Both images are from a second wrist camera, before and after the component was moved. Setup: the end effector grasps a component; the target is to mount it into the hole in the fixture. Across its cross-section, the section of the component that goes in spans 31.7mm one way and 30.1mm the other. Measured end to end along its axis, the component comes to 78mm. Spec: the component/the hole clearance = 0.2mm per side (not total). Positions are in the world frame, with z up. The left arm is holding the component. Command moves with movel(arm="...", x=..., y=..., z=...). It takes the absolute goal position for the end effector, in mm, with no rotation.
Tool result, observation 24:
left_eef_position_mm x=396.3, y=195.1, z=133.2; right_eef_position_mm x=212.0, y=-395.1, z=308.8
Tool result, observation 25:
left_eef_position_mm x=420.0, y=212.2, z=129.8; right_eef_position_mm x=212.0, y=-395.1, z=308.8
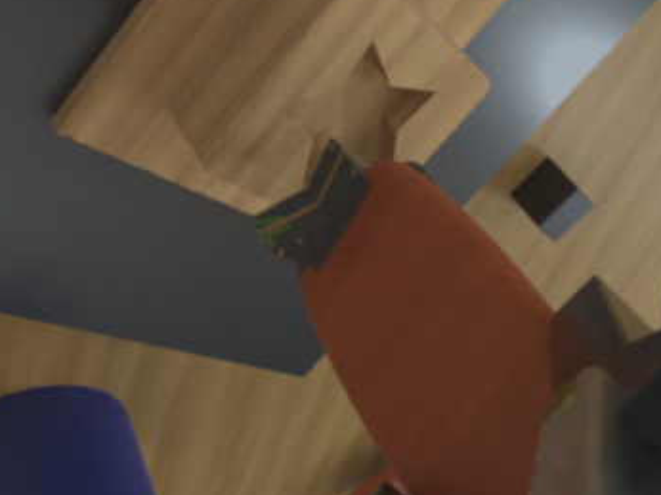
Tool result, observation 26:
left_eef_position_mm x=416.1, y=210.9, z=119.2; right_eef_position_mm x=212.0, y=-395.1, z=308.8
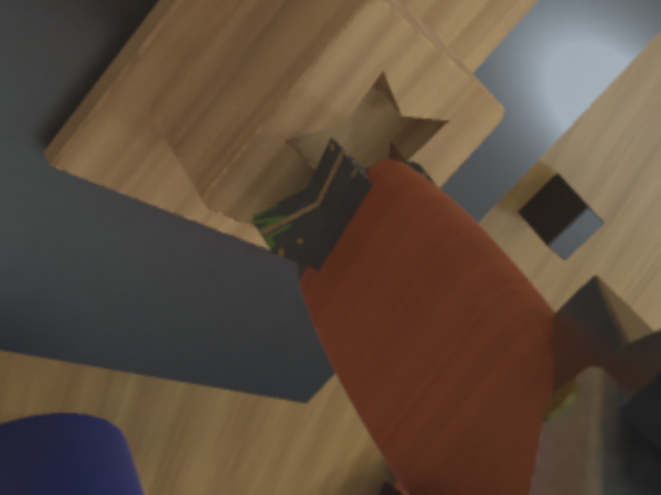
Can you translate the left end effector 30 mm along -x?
movel(arm="left", x=386.1, y=210.9, z=119.2)

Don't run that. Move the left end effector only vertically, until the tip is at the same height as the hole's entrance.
movel(arm="left", x=416.1, y=210.9, z=116.4)
